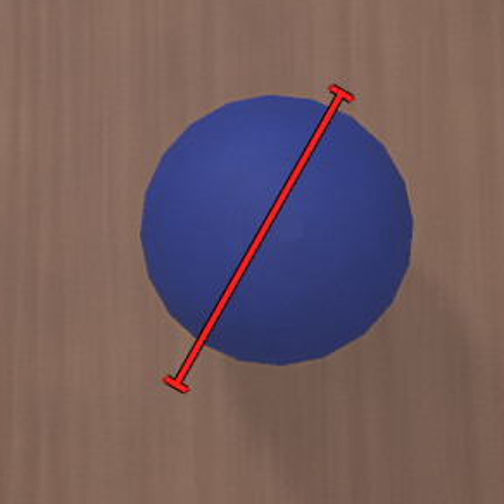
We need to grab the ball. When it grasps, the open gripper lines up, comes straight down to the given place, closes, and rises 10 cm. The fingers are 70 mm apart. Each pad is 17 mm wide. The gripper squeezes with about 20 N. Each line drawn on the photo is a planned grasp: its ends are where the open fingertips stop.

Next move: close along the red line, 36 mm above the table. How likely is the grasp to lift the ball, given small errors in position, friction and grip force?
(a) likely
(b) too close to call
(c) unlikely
a
